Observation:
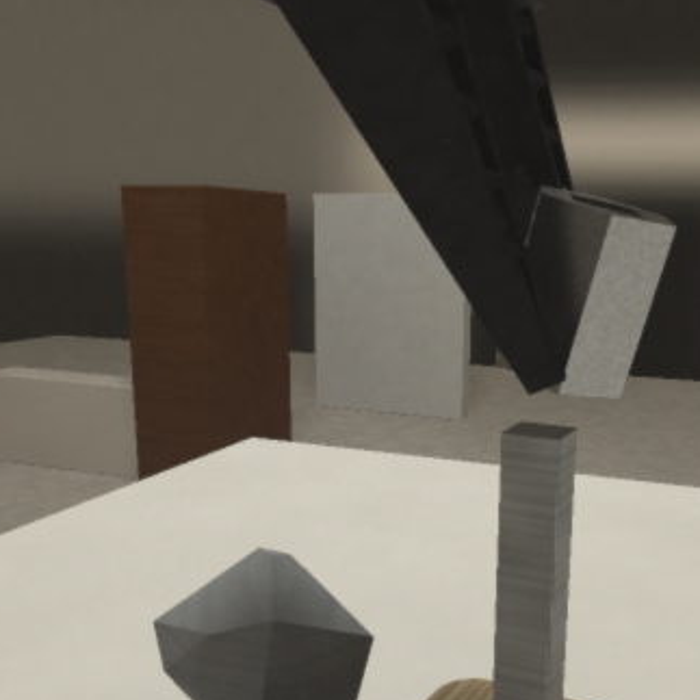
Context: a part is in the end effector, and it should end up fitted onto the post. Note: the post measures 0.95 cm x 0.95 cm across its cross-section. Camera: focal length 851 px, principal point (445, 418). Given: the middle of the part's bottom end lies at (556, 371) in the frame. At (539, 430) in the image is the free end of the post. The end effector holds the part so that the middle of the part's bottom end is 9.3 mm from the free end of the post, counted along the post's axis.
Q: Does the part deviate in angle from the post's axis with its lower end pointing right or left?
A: Left
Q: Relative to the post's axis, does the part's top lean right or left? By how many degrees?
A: 13° right
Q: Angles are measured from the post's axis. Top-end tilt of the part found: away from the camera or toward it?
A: The top end is tilted 8° toward the camera.
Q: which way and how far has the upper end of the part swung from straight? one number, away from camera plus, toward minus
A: -8°
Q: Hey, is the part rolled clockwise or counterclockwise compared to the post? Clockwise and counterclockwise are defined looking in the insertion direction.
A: Counterclockwise
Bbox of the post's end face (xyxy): [499, 421, 578, 440]
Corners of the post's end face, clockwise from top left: (499, 433), (521, 421), (578, 427), (560, 440)
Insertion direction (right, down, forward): [-0.02, 0.98, 0.21]
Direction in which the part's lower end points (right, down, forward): [-0.23, 0.90, 0.36]
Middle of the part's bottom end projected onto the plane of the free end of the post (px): (553, 432)
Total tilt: 15°
